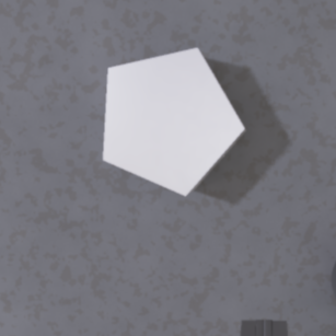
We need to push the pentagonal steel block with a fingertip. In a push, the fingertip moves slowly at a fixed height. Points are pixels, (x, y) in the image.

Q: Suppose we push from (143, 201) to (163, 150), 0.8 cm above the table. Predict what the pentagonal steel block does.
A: It slides along with almost no turn.
